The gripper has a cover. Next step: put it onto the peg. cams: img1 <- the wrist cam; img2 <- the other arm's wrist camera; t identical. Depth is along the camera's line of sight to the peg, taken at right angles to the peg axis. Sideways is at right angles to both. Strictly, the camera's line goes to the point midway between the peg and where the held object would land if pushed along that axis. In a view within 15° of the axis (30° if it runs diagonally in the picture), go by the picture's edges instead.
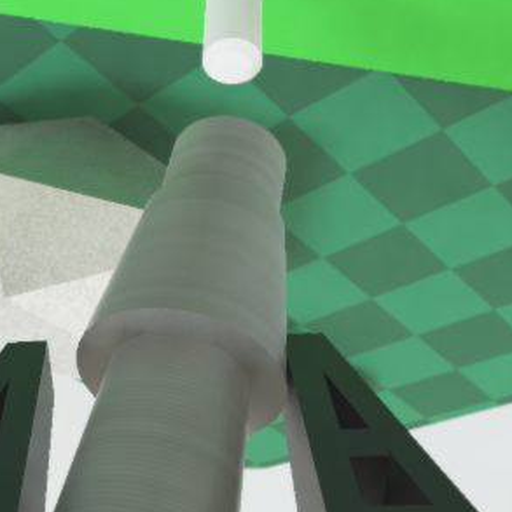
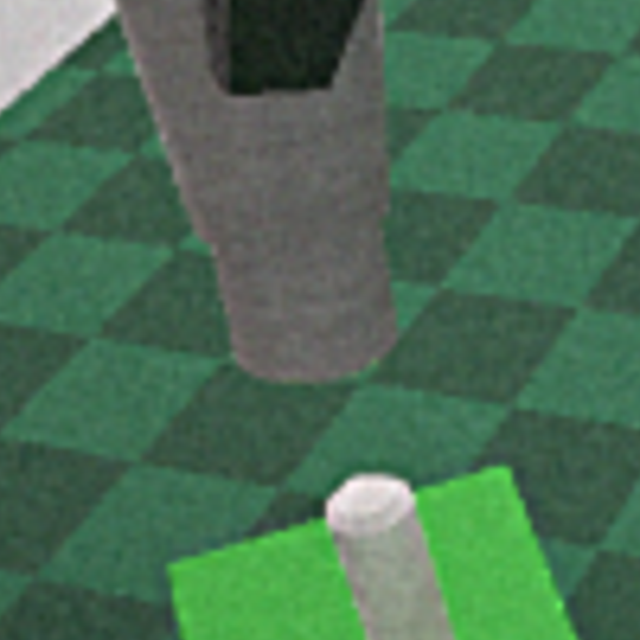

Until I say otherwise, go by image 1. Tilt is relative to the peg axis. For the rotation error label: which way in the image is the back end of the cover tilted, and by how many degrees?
Left, 7°

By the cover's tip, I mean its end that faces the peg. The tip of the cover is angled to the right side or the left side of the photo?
It is angled to the right side.

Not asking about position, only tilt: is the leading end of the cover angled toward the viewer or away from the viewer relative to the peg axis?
away

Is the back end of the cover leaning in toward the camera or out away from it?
toward
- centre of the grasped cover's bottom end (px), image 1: (228, 160)
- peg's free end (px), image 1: (232, 67)
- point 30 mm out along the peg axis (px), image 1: (226, 234)
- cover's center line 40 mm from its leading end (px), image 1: (169, 421)
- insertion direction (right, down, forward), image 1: [0.10, -0.77, 0.63]
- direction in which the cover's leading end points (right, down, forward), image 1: [0.23, -0.67, 0.71]
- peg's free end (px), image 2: (365, 495)
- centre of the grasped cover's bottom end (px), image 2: (318, 345)
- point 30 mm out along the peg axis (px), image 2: (280, 233)
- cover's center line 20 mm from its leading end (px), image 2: (276, 132)
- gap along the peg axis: 1.80 cm
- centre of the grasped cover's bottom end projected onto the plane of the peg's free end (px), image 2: (366, 495)
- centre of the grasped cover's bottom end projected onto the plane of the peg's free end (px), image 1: (232, 67)

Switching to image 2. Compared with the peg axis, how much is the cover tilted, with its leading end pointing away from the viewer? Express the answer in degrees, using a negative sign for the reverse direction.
-8

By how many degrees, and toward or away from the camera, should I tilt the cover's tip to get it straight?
8 degrees, away from the camera.
